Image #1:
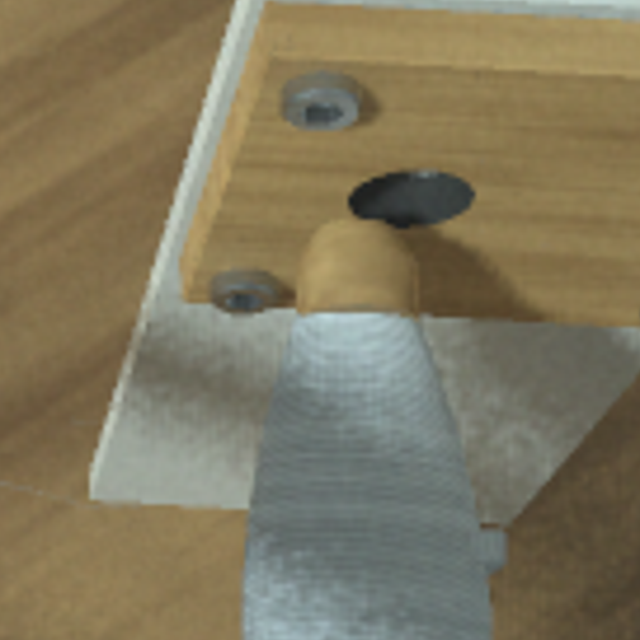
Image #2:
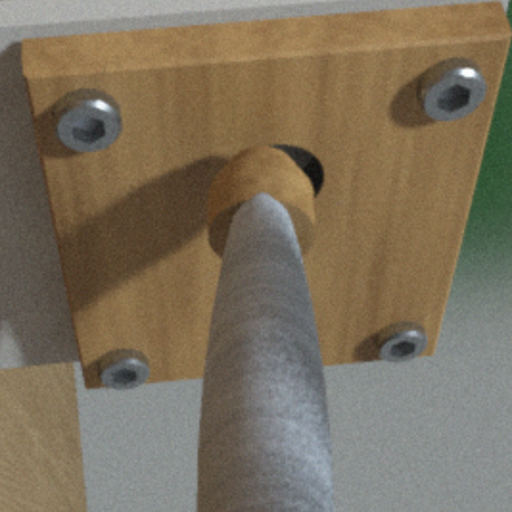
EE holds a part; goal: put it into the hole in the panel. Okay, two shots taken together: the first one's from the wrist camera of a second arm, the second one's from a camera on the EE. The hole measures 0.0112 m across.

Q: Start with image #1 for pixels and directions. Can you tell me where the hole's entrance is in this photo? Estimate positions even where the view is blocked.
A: [410, 199]

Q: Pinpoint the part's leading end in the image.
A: [355, 232]

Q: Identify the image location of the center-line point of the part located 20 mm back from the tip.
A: [361, 443]

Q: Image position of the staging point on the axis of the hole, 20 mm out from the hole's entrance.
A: [424, 400]

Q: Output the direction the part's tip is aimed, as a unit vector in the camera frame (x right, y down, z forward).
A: [0.05, -0.94, 0.33]

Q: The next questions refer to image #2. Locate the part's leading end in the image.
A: [260, 171]

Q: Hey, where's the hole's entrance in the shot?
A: [273, 182]

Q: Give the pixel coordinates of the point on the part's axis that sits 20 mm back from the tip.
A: [262, 326]

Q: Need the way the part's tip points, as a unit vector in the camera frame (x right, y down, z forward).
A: [0.00, -0.86, 0.51]

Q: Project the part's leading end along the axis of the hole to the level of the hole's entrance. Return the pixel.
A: [257, 152]

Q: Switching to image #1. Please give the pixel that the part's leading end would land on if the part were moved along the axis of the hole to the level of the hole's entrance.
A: [353, 206]

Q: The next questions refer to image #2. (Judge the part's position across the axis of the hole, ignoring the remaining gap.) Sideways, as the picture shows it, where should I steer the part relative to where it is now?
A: Further right

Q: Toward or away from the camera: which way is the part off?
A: Toward the camera

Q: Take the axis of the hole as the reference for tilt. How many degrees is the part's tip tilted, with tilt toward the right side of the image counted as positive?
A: 7°

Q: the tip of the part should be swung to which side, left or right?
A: left

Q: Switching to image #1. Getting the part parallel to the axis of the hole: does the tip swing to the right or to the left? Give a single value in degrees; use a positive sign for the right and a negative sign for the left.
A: -1
